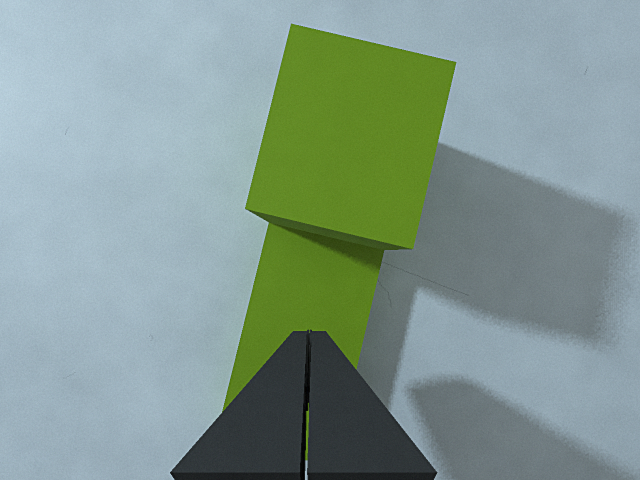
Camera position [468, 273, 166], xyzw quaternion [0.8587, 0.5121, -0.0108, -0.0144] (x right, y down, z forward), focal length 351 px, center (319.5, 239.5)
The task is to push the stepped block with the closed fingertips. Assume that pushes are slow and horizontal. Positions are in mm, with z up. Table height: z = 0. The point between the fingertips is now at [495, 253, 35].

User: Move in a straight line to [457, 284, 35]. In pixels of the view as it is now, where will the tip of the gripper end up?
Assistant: [334, 214]

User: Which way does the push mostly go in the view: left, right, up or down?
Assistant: up

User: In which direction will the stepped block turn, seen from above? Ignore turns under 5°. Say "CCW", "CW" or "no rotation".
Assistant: no rotation

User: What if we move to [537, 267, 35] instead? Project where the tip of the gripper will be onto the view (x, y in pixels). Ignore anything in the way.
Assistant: [398, 426]

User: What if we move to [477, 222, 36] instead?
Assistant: [212, 340]
